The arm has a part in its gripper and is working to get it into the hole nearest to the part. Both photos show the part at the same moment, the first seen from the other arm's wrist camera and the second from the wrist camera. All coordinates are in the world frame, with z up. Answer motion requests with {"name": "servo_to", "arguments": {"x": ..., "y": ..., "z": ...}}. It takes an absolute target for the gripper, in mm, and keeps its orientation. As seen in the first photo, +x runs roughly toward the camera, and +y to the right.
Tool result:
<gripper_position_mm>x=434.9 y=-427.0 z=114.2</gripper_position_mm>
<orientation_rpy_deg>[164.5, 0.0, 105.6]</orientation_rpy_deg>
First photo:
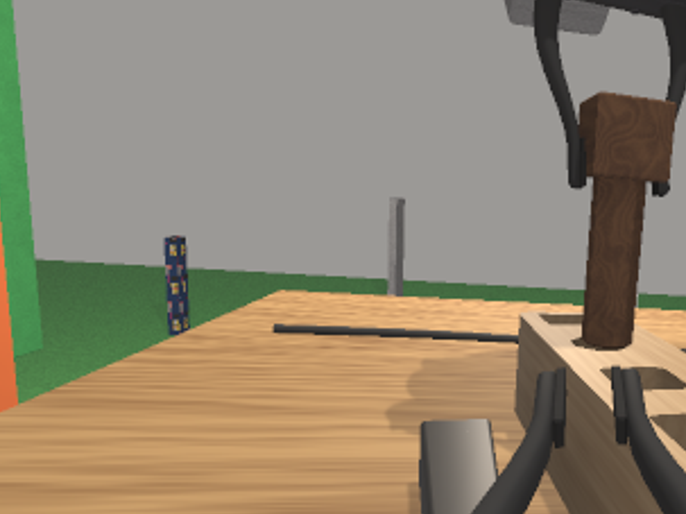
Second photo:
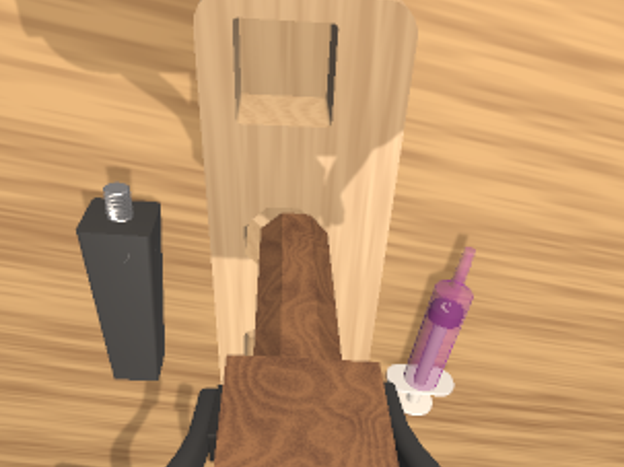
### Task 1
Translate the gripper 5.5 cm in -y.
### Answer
{"name": "servo_to", "arguments": {"x": 434.9, "y": -482.0, "z": 114.2}}
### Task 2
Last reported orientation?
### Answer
[164.5, 0.0, 105.6]
